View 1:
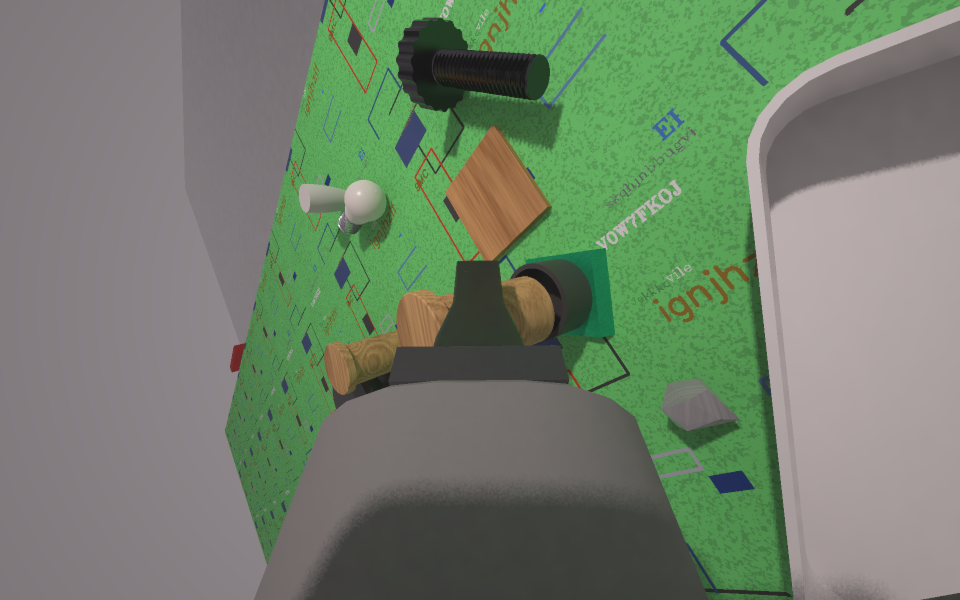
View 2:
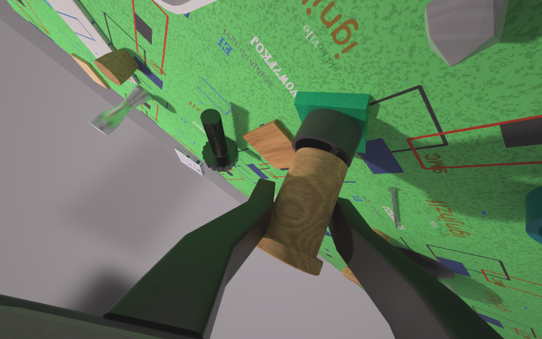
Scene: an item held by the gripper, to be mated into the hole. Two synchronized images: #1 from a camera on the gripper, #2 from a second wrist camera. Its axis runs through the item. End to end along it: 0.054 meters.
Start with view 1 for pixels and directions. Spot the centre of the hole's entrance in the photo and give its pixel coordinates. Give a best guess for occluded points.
(534, 302)

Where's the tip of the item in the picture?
(528, 309)

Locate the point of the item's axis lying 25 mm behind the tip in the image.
(484, 323)

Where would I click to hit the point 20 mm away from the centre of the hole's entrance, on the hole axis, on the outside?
(501, 311)

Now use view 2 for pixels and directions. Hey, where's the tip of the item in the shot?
(320, 161)

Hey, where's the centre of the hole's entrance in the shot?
(319, 154)

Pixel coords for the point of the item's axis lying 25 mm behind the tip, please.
(304, 202)

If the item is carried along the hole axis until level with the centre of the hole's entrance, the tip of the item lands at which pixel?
(323, 156)

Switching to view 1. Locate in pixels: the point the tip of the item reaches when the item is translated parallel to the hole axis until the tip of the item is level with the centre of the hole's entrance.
(534, 307)

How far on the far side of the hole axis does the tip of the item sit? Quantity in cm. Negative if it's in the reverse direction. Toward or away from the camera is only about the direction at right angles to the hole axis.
+0.08

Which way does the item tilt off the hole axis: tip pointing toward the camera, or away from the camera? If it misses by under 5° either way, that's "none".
none

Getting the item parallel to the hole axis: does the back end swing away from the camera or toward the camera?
toward

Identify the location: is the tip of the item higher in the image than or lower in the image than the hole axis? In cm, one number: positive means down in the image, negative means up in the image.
+0.24

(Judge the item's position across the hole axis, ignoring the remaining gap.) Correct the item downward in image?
No

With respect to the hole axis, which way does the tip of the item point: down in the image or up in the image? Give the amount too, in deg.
up, 1.0°

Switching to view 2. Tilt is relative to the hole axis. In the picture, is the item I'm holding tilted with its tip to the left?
Yes
